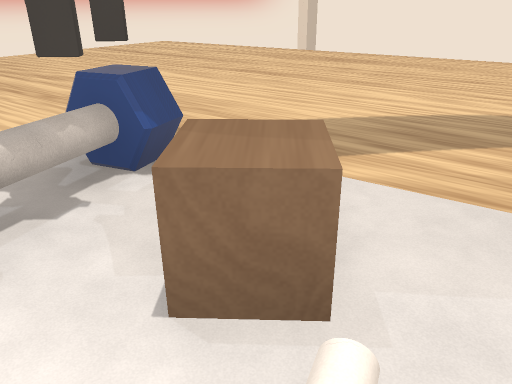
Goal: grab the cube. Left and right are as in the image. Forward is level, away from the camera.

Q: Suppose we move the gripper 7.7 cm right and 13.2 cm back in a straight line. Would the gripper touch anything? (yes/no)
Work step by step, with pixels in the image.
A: Path of the gripper's tip: (90, 47) to (219, 101)
Height above the table: 7.3 cm to 7.3 cm
Nothing is in the way.
Answer: no
